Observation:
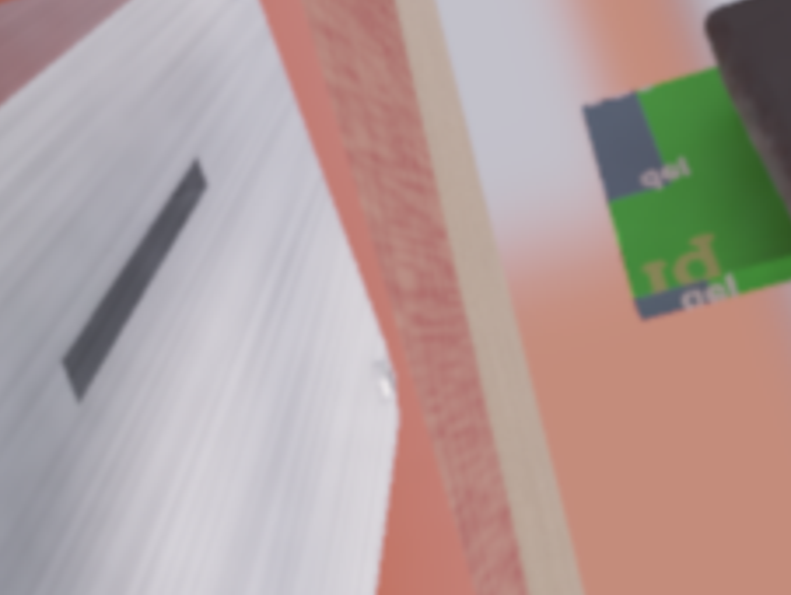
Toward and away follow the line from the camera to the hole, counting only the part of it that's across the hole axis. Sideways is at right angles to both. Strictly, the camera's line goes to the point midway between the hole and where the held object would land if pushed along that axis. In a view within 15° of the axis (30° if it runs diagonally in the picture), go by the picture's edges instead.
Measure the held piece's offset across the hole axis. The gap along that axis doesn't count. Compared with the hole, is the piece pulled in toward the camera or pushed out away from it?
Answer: Pushed out
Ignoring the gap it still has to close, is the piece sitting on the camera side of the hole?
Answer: No
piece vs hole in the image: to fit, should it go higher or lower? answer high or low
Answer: high
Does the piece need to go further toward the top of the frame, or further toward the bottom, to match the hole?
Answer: Further toward the top
